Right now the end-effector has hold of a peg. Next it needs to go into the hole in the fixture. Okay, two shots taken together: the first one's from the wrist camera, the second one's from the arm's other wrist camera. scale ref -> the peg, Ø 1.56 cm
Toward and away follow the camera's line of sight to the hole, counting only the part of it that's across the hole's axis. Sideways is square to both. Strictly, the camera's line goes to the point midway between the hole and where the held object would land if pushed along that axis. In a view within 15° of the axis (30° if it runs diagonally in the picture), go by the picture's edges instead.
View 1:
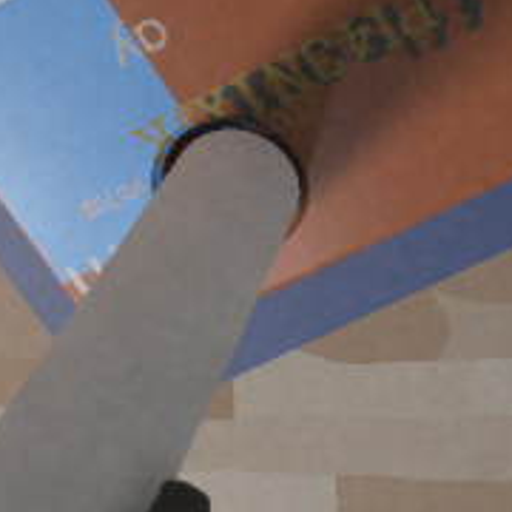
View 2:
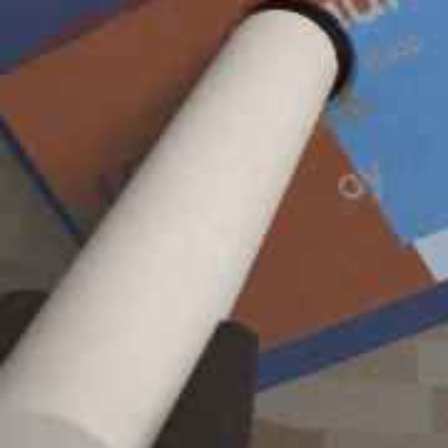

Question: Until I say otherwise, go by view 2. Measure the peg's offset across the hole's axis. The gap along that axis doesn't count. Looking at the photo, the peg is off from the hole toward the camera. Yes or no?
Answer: No
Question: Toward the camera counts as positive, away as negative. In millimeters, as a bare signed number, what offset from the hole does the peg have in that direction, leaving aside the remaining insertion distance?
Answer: -1
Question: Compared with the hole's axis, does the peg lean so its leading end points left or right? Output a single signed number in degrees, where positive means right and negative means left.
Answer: -3
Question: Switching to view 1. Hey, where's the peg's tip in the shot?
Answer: (236, 188)
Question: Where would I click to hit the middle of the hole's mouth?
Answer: (230, 187)
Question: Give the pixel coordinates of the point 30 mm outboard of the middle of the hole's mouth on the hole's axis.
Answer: (164, 331)
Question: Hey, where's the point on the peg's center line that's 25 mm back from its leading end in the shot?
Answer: (171, 302)
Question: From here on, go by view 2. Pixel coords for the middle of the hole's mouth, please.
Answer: (289, 58)
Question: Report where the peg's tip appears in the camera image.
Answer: (281, 61)
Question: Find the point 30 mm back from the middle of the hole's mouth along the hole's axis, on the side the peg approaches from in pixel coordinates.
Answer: (207, 179)
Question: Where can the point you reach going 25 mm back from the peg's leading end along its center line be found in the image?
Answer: (225, 161)
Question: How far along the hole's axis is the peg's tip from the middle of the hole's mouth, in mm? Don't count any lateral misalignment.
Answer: 1 mm
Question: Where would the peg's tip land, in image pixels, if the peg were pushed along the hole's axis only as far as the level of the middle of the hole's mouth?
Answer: (283, 59)
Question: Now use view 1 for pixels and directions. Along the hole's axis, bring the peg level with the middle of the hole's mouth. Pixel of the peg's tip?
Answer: (237, 185)
